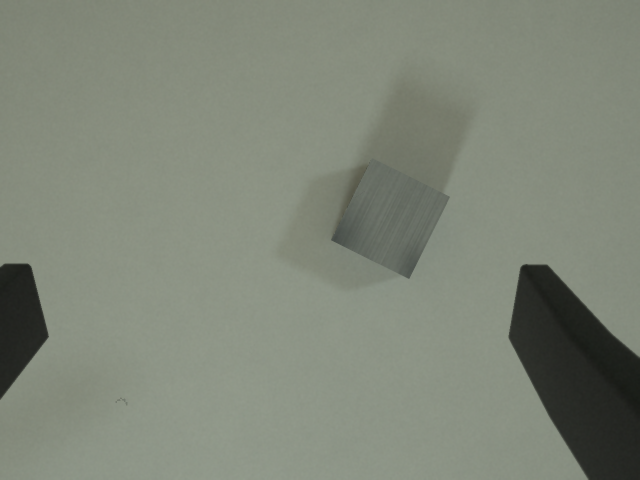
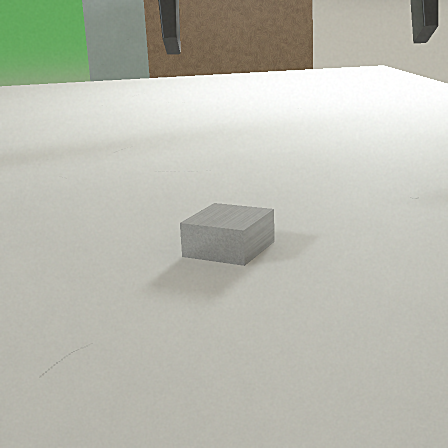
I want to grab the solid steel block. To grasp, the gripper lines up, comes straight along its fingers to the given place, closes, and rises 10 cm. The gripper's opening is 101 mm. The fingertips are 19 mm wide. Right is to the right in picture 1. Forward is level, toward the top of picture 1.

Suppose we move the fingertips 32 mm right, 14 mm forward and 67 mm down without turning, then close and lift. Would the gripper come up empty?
Yes
